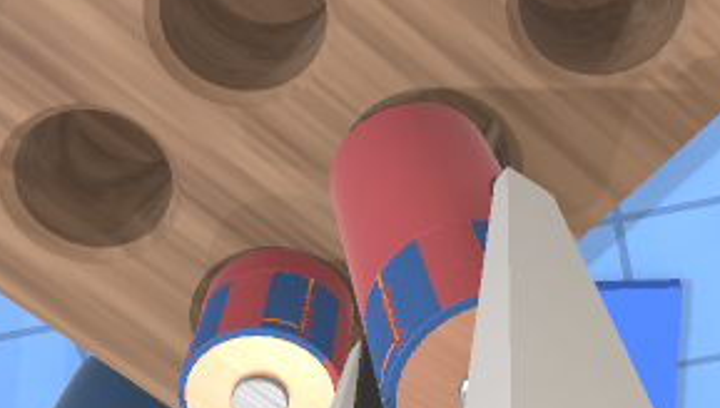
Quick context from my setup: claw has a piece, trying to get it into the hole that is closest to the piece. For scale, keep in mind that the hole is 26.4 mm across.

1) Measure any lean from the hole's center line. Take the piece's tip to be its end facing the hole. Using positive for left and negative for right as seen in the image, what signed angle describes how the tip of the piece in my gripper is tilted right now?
13°
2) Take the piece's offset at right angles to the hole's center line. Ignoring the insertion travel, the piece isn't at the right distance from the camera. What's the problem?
It's too close to the camera.
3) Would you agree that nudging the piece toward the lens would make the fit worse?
Yes
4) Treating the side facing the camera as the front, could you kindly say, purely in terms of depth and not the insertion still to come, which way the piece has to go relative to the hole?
Toward the back
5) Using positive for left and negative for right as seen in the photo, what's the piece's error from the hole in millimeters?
+3.3 mm
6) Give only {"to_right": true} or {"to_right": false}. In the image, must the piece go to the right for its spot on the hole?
{"to_right": true}
